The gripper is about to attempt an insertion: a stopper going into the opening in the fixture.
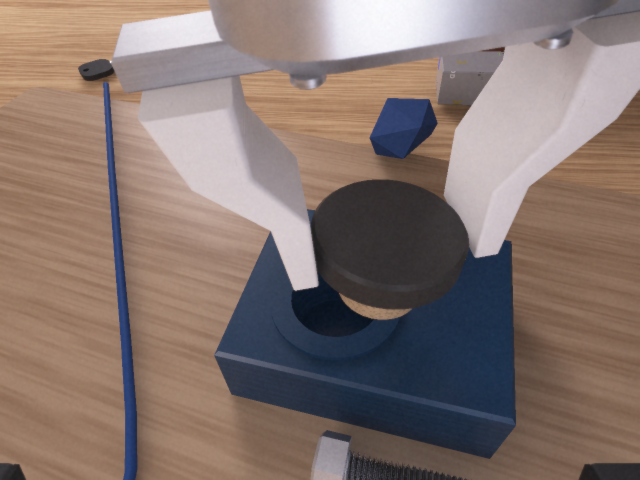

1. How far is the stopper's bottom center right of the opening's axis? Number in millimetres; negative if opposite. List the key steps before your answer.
Bottom at [378, 284], opening at [335, 297]
Gap along the axis ≈ 13.7 mm
Pushed straight in, it lands at [375, 311]
Its miss has a component of 40.5 px right
Scale that way ≈ 3.22 px/mm
Offset = 40.5 / 3.22 = 12.6 mm
Answer: 12.6
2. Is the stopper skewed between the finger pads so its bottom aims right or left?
Left
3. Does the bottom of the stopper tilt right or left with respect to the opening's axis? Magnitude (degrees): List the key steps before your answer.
Bottom at [378, 284]
20 mm back along its center line: [387, 235]
If it were straight, that would be at [382, 237]
The difference has a component of 5.1 px right
At about 4.0 px/mm, that's 5.1 / 4.0 = 1.3 mm
Its tail end leans asin(1.3 / 20) = 4° that way, so its bottom points left
Answer: Left, 4°
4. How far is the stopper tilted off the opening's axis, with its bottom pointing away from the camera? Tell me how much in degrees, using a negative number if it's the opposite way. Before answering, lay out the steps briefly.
If it were straight, the stopper would be seen about 36° from end-on
It's seen about 39° from end-on
Its tail end leans 39 - 36 = 3° farther from the camera, so its bottom points closer to the camera
Answer: -3
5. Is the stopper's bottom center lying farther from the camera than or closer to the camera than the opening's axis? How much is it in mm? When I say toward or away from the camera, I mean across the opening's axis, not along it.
Closer, 4.5 mm
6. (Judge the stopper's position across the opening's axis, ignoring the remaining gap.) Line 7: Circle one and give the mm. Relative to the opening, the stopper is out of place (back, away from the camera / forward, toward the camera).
Forward, toward the camera, 4.5 mm
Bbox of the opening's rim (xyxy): [291, 262, 380, 336]
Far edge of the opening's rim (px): [338, 262]
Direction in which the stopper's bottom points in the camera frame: [-0.03, 0.70, 0.72]
